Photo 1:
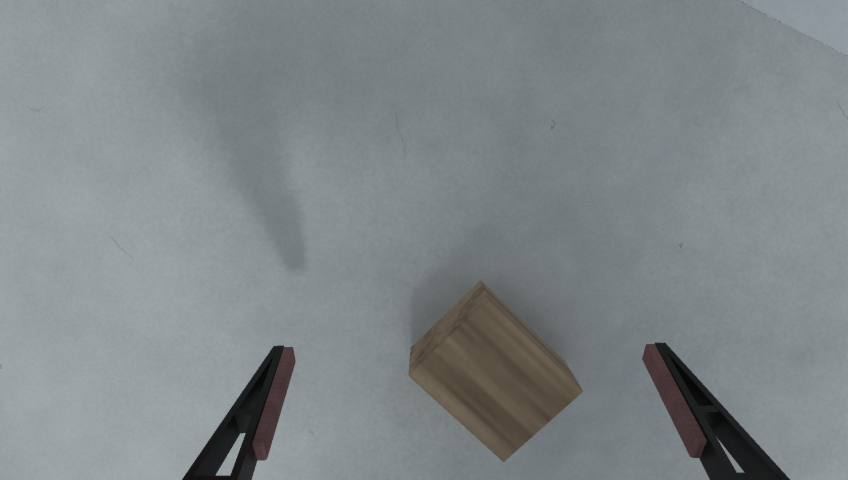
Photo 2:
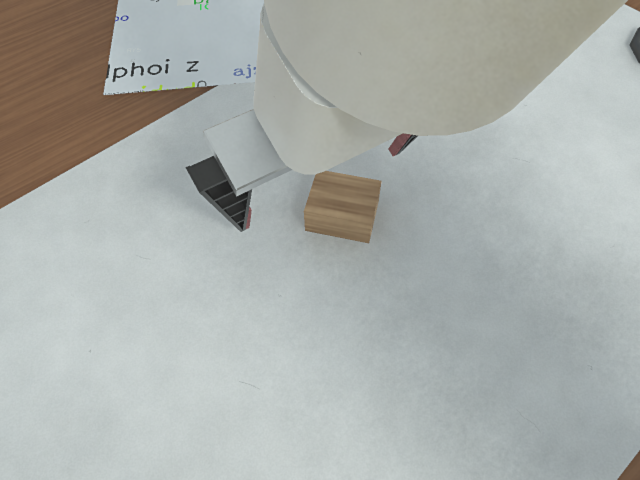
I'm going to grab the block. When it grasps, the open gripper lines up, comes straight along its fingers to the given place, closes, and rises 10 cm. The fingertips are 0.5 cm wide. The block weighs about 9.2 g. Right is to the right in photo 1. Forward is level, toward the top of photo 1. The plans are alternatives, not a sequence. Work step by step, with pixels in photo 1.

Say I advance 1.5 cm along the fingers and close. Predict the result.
Open fingertips: [307, 313] and [622, 310]
Their height above the table: 0.5 cm
Way in: clear.
The fingers overlap it by 1.4 cm from their tips.
They meet a corner or a slope.
That's too steep for friction to hold.
Answer: It slips out as the fingers close.

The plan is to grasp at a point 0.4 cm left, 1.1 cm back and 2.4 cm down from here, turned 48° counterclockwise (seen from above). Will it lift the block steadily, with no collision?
Open fingertips: [356, 453] and [547, 249]
Their height above the table: -0.5 cm
Way in: a finger hits the table at [571, 251].
Answer: No.
